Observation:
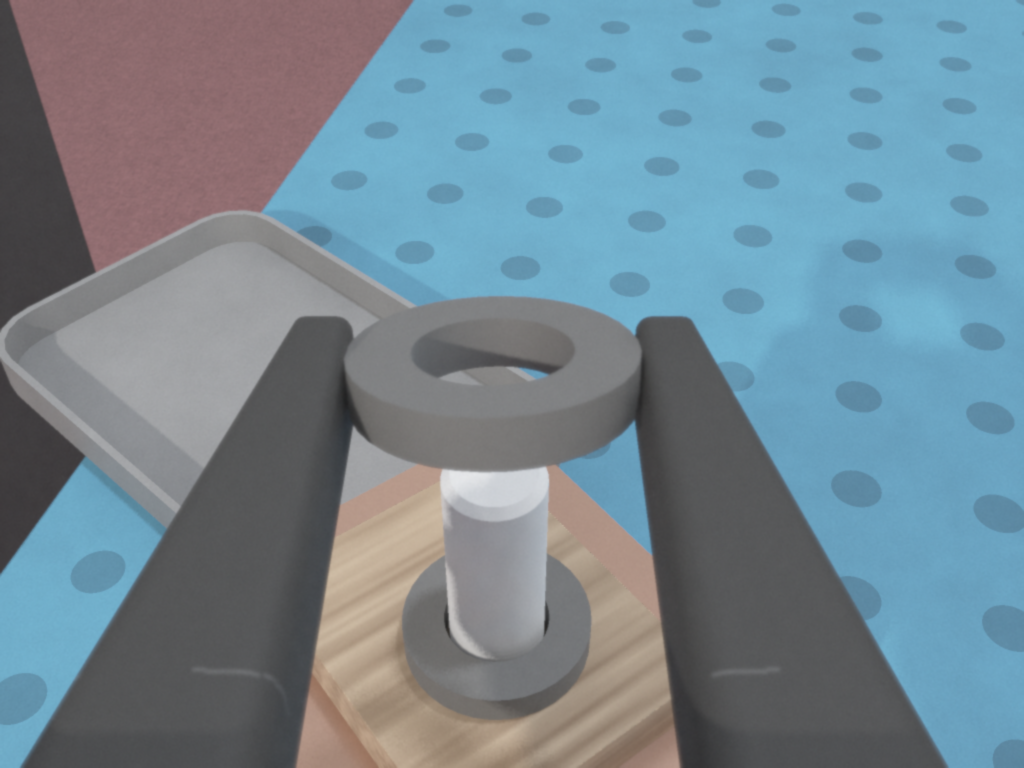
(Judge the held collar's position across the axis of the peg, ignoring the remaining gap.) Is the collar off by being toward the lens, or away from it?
Toward the lens, 24.0 mm.
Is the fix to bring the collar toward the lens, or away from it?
Away from the lens, 24.0 mm.
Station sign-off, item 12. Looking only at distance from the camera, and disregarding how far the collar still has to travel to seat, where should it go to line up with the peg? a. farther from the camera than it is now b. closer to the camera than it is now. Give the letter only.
a
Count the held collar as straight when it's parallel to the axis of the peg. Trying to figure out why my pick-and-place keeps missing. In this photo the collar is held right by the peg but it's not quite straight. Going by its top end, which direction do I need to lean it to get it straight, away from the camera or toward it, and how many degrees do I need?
Toward the camera, 17.3°
